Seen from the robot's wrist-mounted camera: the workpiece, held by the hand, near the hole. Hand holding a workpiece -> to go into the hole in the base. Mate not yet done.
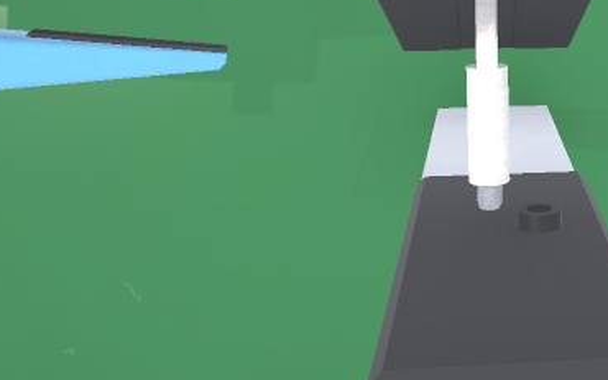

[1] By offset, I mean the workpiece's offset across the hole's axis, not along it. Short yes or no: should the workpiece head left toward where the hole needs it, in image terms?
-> No
